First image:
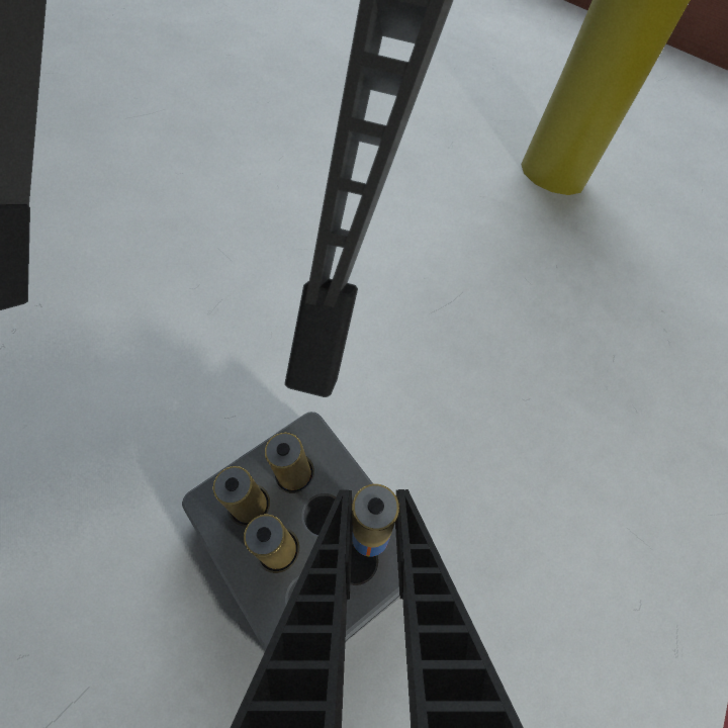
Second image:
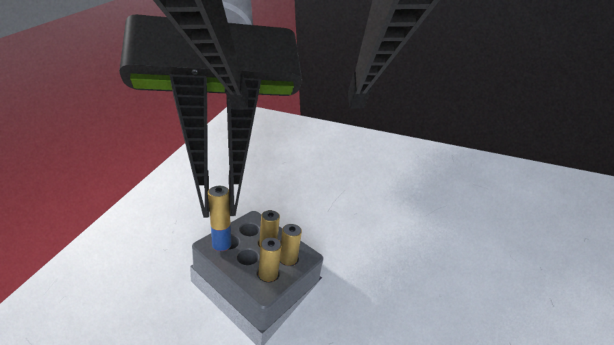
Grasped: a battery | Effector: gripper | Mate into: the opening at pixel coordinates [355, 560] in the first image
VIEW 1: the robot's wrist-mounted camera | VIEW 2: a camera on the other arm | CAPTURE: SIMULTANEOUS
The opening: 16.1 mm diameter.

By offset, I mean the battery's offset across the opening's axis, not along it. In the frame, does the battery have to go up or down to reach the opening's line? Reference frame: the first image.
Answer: It has to go down in the frame.
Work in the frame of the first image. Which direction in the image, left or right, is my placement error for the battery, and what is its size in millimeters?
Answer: Right, 6 mm
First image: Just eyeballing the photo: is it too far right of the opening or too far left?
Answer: It's too far right.
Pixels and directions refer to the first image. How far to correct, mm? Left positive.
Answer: 6 mm
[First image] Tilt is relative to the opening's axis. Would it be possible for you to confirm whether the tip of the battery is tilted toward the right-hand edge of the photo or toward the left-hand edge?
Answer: It is tilted toward the left-hand edge.
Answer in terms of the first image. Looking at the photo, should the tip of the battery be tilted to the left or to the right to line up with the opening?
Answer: To the right.
